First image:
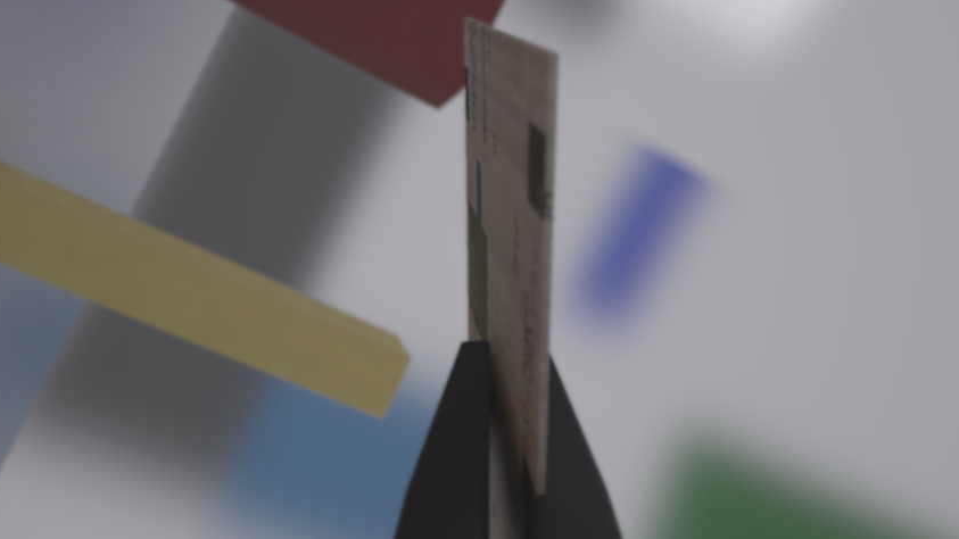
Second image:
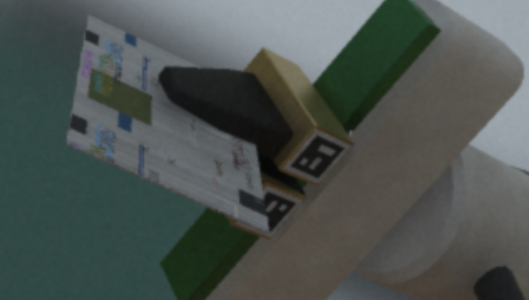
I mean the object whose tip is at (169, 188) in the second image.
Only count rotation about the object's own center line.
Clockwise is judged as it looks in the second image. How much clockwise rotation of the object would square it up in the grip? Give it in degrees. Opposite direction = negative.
10
